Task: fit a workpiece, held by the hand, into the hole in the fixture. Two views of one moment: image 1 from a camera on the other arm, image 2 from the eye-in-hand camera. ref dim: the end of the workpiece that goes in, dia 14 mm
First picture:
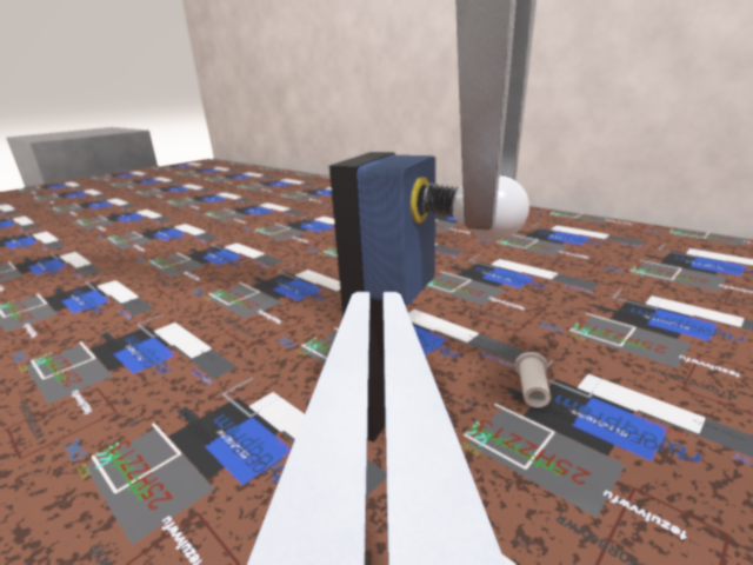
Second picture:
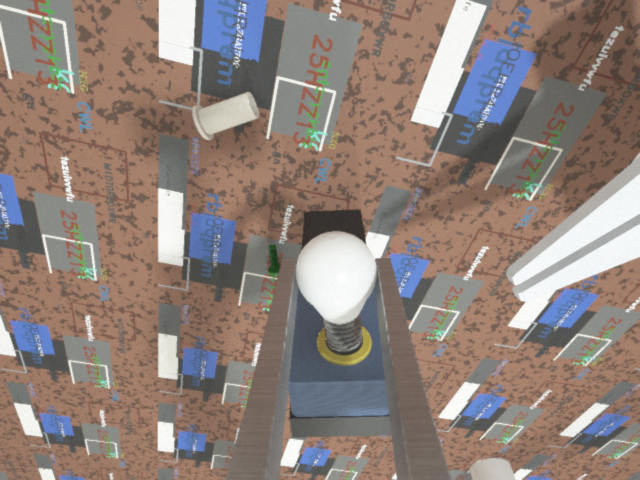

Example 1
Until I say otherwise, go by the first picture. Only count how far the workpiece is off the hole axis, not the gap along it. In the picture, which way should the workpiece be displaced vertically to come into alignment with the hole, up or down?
Down
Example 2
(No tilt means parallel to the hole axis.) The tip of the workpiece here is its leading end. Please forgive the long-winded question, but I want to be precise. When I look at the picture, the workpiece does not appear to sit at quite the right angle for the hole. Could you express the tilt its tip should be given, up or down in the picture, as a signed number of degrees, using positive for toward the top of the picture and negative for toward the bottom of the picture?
-5°
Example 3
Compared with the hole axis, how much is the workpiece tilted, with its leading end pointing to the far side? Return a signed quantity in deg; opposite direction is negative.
-6
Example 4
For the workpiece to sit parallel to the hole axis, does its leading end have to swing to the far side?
Yes
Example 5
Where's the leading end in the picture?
(426,198)
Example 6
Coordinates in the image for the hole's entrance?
(422,200)
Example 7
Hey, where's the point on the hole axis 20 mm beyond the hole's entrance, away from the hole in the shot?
(465,203)
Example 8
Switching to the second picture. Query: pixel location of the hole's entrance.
(344,340)
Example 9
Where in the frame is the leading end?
(344,339)
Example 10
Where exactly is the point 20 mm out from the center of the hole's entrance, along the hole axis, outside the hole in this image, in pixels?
(343,301)
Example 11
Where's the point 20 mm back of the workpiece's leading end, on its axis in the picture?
(339,296)
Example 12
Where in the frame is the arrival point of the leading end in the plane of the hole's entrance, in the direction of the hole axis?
(344,342)
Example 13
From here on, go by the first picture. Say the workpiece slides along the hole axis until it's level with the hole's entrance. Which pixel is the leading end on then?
(422,197)
